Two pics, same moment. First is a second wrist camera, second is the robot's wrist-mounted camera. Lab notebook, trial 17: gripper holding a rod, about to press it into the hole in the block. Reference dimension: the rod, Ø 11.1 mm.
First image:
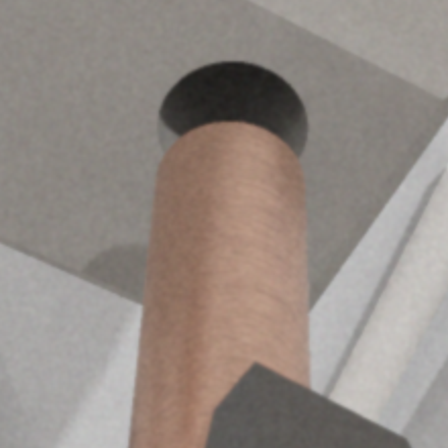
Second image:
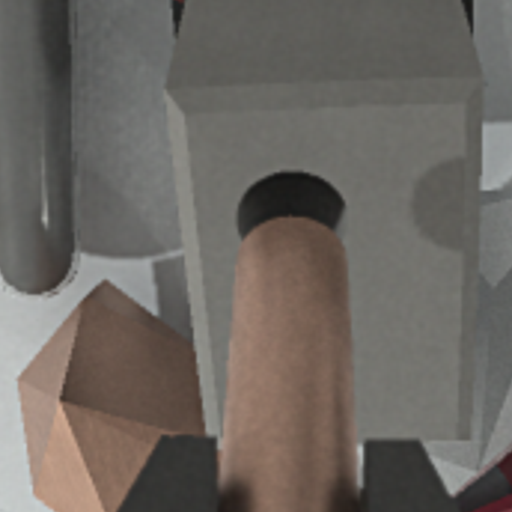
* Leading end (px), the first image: [230, 187]
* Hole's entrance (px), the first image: [232, 128]
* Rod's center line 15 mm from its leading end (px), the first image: [225, 308]
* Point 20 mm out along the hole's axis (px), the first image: [228, 276]
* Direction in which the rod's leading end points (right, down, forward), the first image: [0.01, -0.62, 0.78]
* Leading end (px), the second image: [292, 264]
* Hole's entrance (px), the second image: [292, 219]
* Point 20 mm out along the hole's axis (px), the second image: [289, 331]
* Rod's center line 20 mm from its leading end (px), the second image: [290, 390]
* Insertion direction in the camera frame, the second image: [0.00, -0.62, 0.78]
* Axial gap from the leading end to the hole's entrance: 9 mm
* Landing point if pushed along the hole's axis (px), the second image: [292, 220]
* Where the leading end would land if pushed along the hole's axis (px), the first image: [231, 129]
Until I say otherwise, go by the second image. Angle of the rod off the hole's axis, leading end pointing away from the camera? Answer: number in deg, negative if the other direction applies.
0
